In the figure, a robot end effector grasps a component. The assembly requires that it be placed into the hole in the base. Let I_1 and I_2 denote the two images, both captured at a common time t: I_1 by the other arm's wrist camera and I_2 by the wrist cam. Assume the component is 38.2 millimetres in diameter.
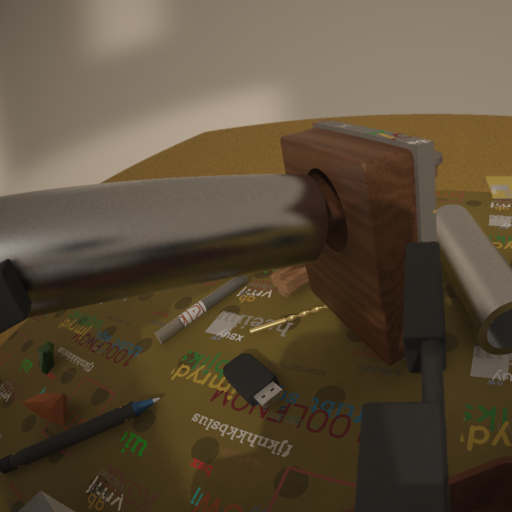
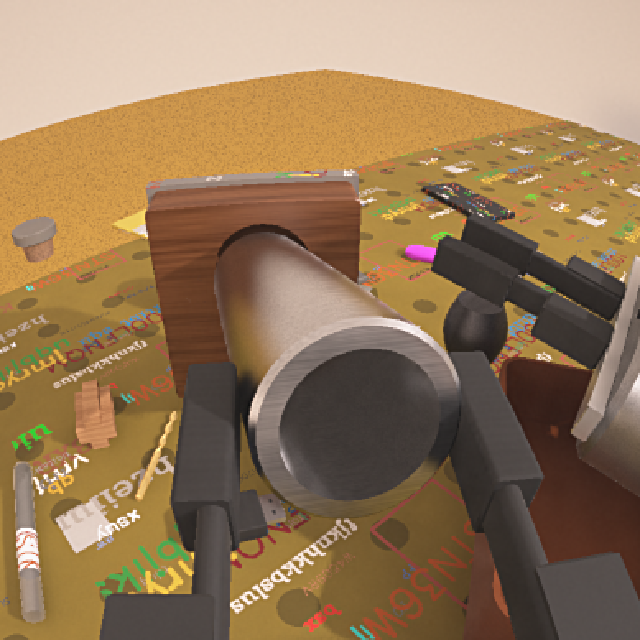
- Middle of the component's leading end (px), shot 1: (302, 219)
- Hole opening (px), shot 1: (324, 210)
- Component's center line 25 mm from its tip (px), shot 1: (248, 224)
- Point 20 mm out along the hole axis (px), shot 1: (283, 226)
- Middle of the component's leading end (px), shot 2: (263, 281)
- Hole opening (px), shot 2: (263, 268)
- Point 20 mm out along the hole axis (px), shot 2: (264, 293)
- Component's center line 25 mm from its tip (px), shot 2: (273, 296)
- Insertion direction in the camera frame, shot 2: [-0.02, -0.65, 0.76]
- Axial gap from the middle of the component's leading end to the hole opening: 11.2 mm
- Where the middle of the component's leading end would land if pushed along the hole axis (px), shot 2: (263, 268)
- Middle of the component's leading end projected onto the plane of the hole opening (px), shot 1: (324, 210)
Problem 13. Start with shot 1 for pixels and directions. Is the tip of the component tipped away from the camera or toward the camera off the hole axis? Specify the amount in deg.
Away, 14°
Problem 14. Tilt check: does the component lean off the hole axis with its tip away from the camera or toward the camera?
Away
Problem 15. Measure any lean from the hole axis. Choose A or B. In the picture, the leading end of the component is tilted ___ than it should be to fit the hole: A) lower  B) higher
A
